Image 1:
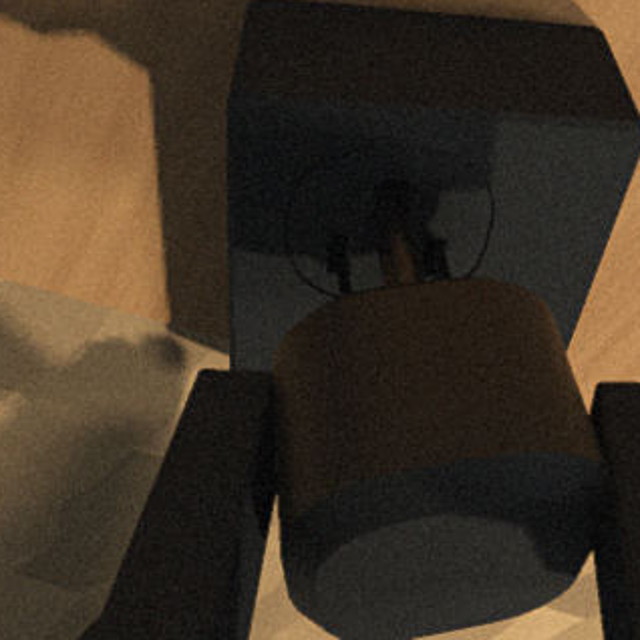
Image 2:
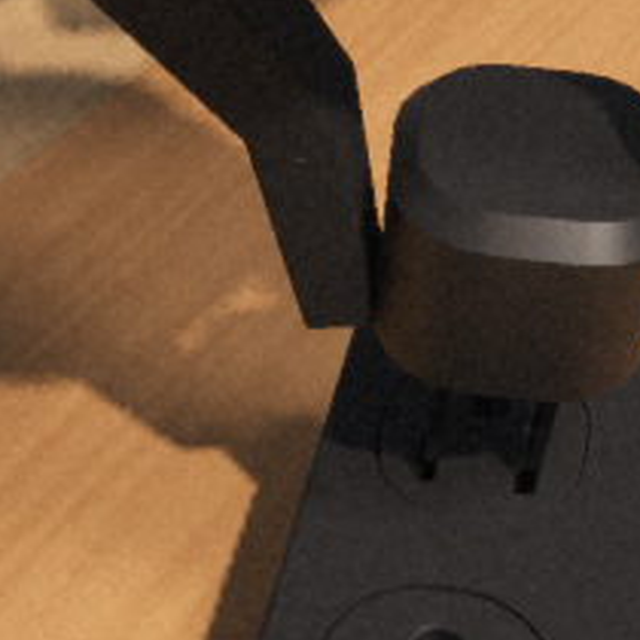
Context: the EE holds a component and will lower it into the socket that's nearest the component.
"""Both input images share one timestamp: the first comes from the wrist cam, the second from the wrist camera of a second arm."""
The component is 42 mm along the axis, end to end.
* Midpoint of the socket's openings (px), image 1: (389,231)
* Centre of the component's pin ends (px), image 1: (390,245)
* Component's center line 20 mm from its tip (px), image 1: (416,374)
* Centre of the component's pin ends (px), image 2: (483,418)
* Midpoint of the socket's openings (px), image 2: (482,433)
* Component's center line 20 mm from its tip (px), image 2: (509,301)
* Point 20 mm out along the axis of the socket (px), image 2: (489,317)
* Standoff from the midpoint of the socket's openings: 2.7 mm
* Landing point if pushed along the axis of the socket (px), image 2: (483,433)
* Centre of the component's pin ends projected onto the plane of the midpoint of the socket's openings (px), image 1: (390,230)
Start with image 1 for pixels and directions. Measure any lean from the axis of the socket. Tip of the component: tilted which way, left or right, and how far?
6° to the left
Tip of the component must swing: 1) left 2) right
2
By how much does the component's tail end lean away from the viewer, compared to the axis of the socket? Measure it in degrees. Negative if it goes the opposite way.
1
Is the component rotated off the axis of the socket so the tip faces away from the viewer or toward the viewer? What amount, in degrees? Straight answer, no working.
1 degree toward
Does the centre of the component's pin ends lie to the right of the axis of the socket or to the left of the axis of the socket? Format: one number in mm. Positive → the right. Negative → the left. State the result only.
0.0
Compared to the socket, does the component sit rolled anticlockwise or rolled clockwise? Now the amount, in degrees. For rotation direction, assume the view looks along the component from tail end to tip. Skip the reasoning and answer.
7 degrees anticlockwise
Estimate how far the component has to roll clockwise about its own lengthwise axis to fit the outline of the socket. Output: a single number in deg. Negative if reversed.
7
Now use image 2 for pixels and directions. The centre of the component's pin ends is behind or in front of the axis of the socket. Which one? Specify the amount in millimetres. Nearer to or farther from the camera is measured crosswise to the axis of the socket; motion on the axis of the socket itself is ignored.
0.1 mm behind
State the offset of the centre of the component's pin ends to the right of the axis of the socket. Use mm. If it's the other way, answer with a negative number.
0.0
